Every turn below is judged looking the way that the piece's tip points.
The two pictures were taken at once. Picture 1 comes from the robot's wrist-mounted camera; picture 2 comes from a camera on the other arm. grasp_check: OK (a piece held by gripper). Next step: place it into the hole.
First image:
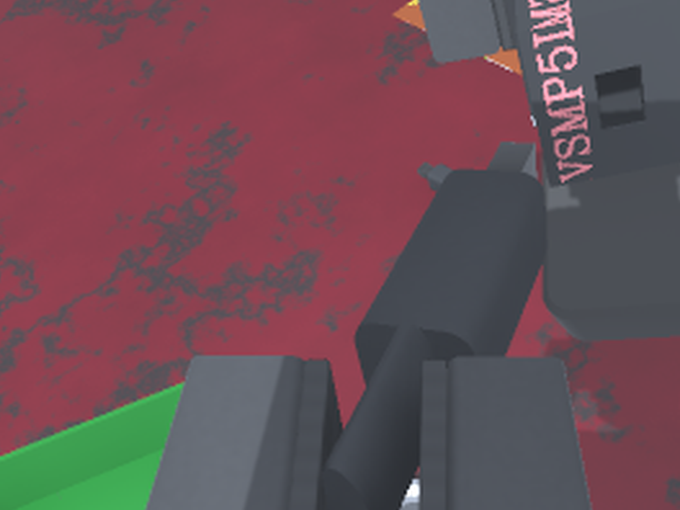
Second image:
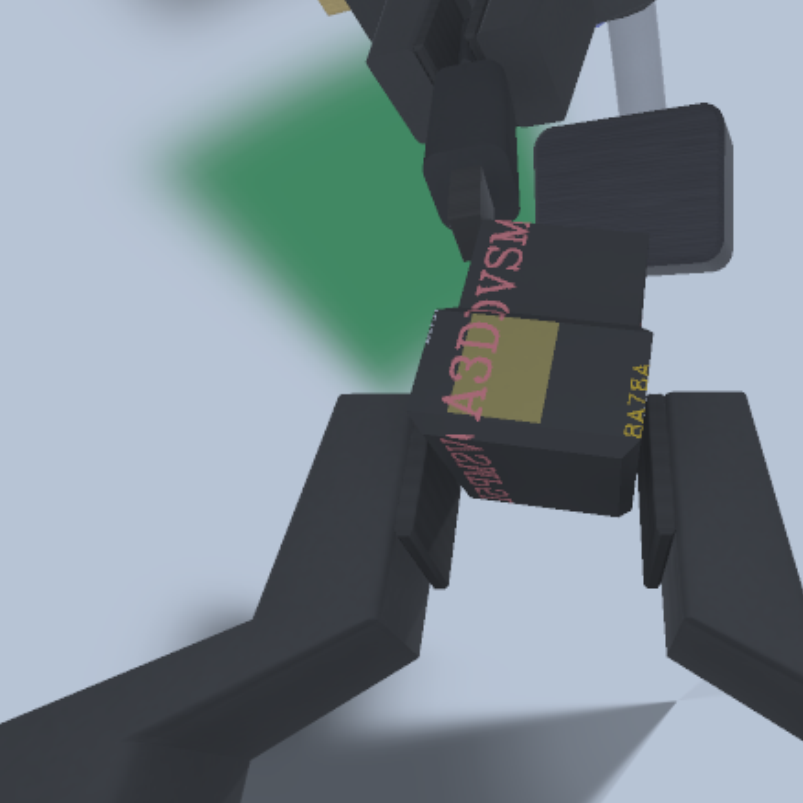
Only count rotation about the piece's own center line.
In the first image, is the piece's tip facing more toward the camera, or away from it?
away
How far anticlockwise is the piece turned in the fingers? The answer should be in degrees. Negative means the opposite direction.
+7
